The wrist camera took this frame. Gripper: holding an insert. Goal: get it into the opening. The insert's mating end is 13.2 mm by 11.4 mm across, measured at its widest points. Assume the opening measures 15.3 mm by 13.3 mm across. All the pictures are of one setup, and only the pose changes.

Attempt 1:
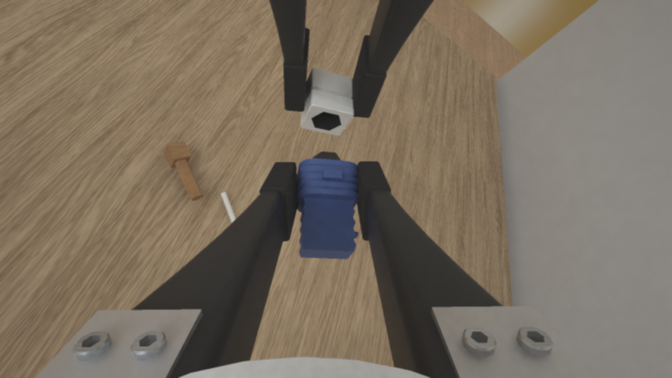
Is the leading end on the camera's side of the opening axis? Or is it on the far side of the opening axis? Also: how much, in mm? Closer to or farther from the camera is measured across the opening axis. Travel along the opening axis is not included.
0.7 mm to the camera's side
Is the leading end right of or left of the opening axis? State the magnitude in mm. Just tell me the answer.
0.2 mm right
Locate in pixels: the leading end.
(326, 158)
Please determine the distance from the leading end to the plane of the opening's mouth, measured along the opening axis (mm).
20.7

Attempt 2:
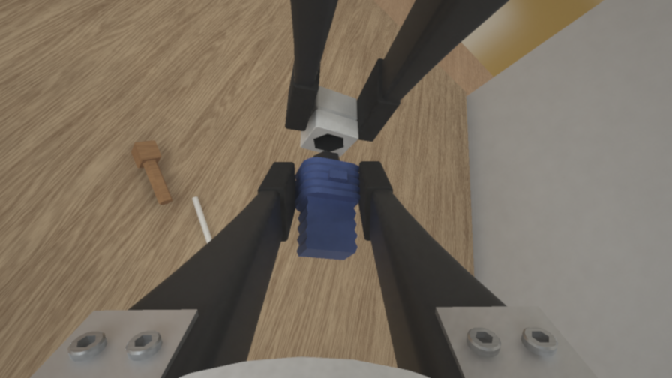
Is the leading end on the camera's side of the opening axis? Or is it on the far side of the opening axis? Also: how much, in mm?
2.3 mm to the far side
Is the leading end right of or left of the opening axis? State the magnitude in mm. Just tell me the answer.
0.9 mm left
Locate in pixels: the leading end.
(326, 158)
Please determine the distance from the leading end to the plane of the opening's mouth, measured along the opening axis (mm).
6.4

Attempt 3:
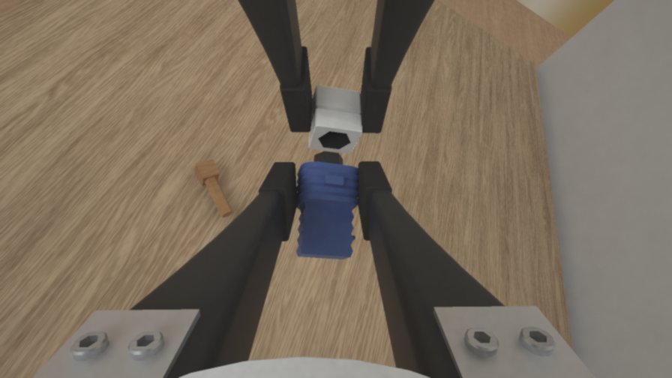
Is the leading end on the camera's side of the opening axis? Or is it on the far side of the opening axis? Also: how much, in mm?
1.3 mm to the far side
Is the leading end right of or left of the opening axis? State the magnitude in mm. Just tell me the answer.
2.6 mm left
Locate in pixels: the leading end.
(328, 156)
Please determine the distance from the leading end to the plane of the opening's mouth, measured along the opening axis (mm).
7.5

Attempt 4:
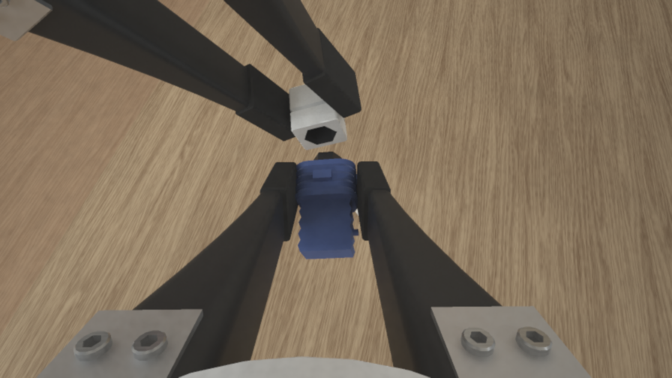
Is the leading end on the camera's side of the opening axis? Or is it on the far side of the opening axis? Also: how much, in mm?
5.6 mm to the far side
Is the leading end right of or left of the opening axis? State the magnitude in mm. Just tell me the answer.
2.1 mm right
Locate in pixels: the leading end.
(327, 158)
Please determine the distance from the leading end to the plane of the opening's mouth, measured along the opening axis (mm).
8.6

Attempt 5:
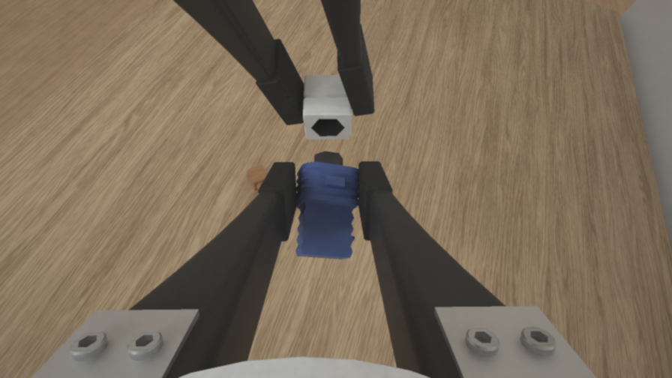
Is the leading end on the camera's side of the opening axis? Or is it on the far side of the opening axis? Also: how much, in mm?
4.2 mm to the far side
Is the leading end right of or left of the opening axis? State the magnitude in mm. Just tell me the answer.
0.5 mm right
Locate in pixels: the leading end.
(329, 156)
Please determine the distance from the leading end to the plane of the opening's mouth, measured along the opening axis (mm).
12.3

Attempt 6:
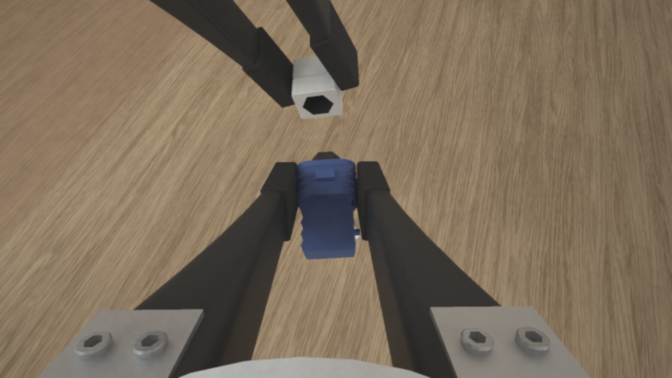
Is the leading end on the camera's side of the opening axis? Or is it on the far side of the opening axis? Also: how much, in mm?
3.1 mm to the far side
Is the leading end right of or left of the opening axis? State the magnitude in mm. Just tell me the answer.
4.0 mm right
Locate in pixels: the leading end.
(326, 158)
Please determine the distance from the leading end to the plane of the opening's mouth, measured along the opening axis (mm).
27.2

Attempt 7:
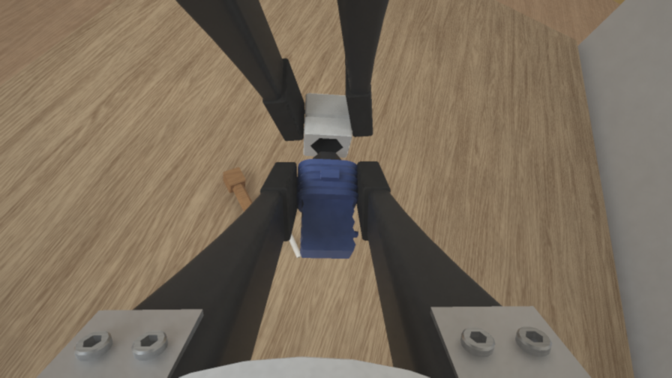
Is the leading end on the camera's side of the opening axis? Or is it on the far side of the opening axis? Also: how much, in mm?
0.1 mm to the far side
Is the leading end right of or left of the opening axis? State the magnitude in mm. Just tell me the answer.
0.1 mm right
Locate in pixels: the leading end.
(327, 158)
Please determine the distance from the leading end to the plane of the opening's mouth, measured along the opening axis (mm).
6.1

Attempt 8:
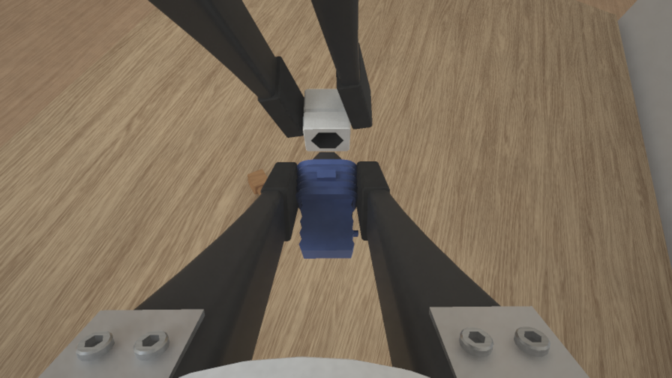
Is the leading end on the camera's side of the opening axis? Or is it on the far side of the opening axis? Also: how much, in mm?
0.0 mm
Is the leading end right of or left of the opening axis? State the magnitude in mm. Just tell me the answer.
0.0 mm
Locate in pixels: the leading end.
(327, 158)
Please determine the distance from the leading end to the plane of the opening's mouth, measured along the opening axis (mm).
9.4
